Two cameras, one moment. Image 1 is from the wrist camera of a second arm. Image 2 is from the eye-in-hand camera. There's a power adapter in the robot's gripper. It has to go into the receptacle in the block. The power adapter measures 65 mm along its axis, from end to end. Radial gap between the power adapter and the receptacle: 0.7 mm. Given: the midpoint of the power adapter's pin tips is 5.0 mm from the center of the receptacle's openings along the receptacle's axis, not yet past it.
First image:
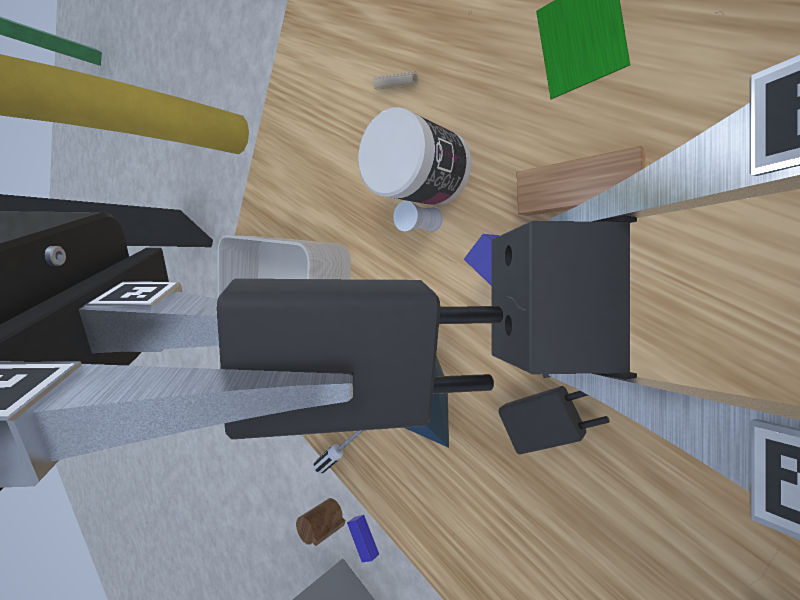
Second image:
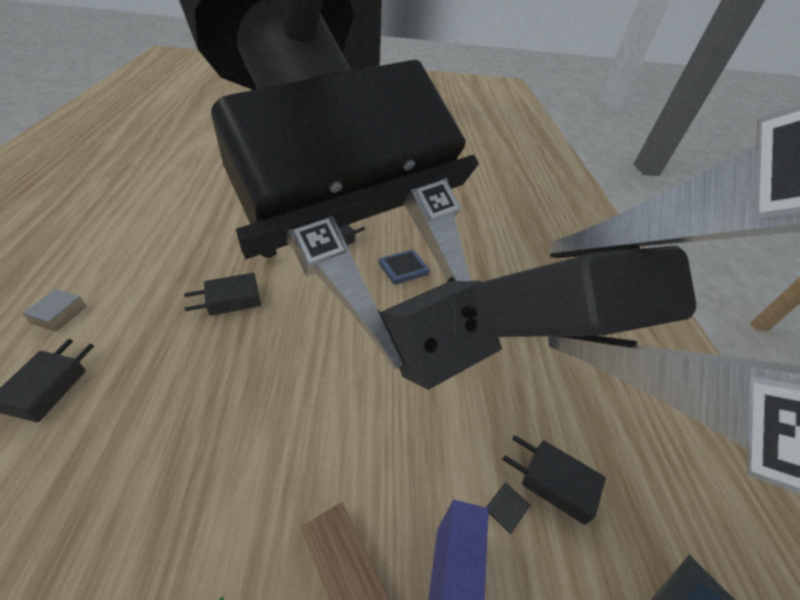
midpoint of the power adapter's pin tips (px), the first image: (495, 349)
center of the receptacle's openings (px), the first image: (508, 290)
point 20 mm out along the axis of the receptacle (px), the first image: (435, 290)
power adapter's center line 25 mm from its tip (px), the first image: (402, 352)
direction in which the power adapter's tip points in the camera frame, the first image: [0.98, 0.00, 0.20]
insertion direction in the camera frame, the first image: [1.00, 0.00, 0.07]
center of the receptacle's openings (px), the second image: (451, 335)
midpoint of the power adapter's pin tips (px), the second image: (487, 309)
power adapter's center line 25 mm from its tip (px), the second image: (530, 303)
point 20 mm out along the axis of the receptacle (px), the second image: (482, 341)
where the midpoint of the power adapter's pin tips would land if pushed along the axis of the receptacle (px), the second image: (479, 308)
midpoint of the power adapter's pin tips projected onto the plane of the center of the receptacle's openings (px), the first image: (514, 349)
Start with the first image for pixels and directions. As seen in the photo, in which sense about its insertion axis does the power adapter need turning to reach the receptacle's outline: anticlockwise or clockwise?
anticlockwise
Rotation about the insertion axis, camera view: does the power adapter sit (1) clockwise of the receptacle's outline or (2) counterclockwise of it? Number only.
1
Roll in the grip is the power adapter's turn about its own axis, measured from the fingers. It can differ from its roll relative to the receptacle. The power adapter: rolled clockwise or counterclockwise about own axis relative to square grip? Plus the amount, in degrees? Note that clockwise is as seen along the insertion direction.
7 degrees counterclockwise
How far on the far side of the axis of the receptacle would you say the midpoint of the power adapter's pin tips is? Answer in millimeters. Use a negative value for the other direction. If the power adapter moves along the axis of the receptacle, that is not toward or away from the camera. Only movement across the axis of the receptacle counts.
-3.7
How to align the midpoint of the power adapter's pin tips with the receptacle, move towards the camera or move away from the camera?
away
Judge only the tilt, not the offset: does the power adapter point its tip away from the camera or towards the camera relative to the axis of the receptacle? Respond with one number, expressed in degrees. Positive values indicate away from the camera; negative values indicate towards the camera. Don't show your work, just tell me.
8
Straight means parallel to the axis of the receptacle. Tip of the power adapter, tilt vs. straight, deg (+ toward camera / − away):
-8°
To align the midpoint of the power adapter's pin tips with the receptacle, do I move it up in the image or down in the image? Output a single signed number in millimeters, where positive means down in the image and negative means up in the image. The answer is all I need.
-15.6
